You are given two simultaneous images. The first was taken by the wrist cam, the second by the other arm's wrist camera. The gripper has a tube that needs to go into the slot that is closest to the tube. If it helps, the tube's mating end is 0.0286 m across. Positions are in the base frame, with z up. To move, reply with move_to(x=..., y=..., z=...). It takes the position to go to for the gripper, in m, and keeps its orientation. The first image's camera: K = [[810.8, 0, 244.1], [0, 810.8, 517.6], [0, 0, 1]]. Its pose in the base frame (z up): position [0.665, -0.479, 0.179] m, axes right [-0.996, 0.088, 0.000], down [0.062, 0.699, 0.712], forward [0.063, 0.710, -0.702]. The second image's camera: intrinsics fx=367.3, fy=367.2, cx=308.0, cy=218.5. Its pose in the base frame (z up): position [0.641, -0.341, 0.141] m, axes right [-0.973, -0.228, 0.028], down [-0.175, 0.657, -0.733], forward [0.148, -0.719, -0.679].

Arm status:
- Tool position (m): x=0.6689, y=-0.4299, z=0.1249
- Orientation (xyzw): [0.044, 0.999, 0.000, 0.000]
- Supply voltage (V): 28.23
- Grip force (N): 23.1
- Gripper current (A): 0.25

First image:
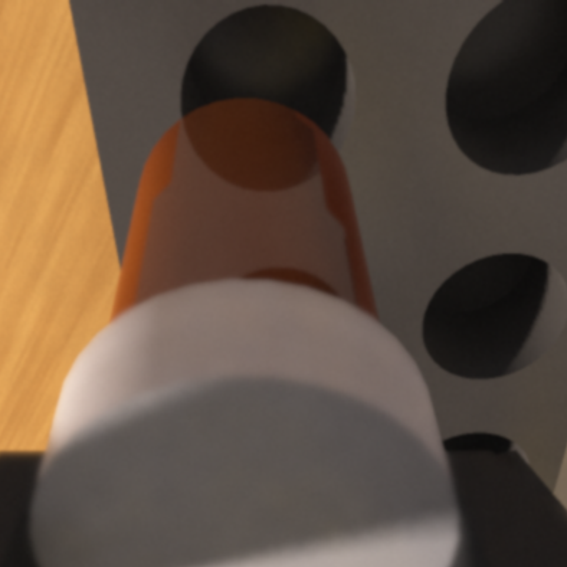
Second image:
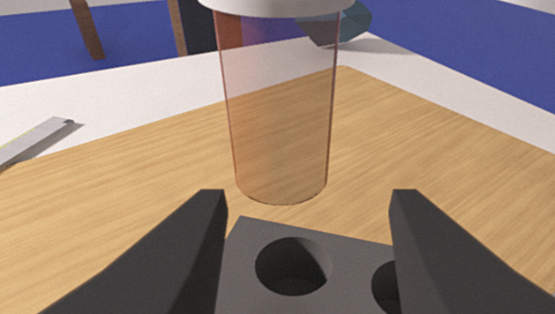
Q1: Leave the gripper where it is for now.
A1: move_to(x=0.6689, y=-0.4299, z=0.1249)
